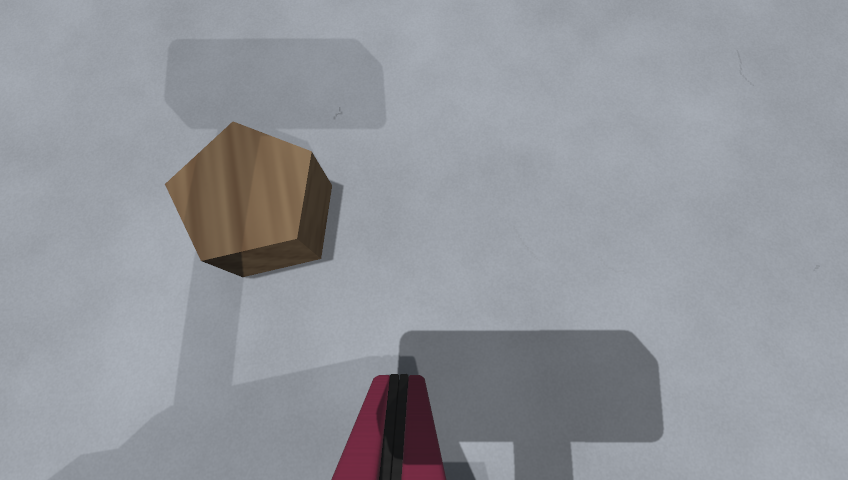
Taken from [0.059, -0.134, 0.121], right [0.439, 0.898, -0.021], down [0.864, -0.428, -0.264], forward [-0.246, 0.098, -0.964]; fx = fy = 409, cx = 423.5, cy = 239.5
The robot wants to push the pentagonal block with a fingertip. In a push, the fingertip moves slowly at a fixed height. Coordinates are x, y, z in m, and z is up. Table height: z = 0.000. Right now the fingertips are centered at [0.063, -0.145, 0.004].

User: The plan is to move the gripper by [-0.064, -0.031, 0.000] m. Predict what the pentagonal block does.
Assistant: It slides, and turns clockwise by about 40° (seen from above).

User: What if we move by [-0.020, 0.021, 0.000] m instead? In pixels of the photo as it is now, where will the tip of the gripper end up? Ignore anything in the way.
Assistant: [438, 285]

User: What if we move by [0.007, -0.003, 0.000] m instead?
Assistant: [401, 412]
